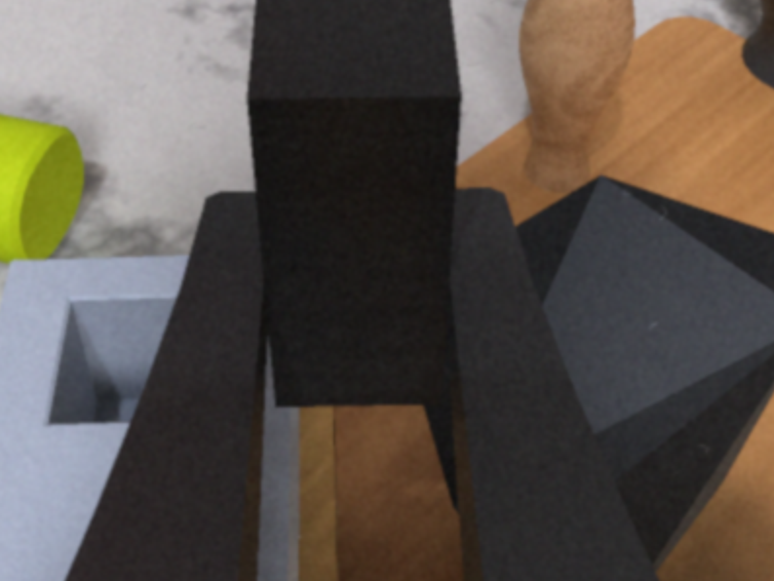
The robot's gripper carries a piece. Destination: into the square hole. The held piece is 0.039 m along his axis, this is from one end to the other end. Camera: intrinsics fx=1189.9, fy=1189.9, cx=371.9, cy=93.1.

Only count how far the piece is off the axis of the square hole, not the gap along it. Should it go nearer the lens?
No
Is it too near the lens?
Yes
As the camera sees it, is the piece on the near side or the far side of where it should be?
the near side
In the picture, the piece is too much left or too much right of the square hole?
Too much right
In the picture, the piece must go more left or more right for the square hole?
More left
